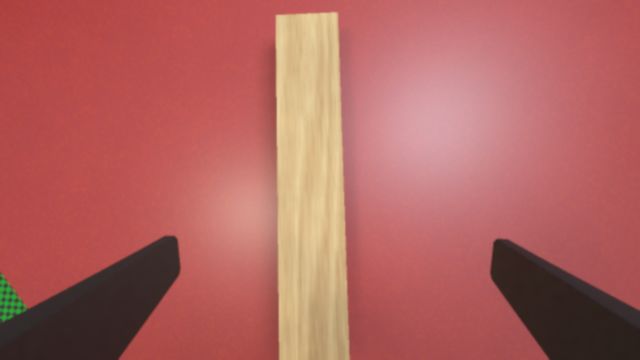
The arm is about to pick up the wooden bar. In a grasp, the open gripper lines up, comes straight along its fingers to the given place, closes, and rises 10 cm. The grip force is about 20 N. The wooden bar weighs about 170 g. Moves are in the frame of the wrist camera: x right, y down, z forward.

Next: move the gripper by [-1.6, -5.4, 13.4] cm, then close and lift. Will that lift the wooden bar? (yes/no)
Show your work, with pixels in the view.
Open fingertips: [231, 140] and [377, 140]
Their height above the table: 1.1 cm
Way in: clear.
The fingers overlap it by 2.4 cm from their tips.
Width at the pads: 4.3 cm
Once gripped, the pads press on it head-on.
Weight: about 170 g
Center of mass: [311, 179]
The pads can hold that.
Answer: yes

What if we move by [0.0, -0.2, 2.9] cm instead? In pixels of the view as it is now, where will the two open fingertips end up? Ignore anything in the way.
[206, 234] and [457, 236]

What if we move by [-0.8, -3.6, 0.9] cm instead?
[165, 149] and [455, 150]
